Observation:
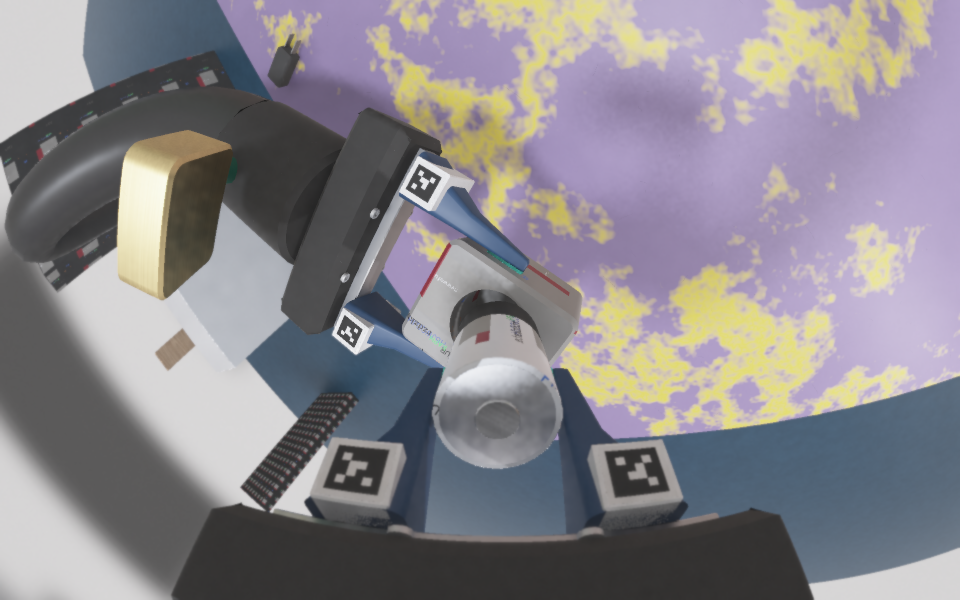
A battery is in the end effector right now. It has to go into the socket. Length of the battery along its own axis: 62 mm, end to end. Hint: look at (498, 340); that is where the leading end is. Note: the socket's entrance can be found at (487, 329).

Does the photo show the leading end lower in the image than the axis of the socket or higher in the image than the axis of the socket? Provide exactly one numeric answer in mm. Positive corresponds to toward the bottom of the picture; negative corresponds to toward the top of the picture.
3

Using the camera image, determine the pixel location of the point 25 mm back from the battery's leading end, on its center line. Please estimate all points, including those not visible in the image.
(497, 364)

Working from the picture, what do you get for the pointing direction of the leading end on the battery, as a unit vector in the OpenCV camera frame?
[0.05, -0.22, 0.97]

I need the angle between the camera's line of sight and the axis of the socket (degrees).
23

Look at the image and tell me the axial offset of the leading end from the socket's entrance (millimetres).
5

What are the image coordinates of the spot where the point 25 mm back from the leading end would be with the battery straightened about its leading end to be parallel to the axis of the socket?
(479, 363)

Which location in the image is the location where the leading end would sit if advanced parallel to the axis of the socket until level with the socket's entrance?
(501, 336)
